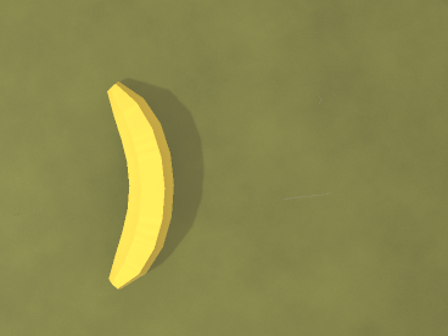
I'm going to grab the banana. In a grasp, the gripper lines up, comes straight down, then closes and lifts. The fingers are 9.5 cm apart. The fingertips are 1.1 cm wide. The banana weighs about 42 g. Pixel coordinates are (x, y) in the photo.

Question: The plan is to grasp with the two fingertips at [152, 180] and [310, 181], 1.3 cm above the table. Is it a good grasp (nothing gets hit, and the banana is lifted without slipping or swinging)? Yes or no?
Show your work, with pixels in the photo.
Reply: Way in: a finger hits the banana at [153, 188].
Answer: No
